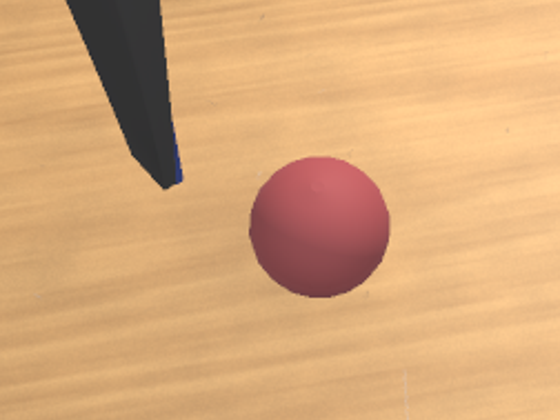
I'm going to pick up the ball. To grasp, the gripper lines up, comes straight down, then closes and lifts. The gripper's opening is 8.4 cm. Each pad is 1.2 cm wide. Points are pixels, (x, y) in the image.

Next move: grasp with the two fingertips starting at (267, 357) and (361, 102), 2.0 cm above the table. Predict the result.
It's held firmly, and lifts cleanly.
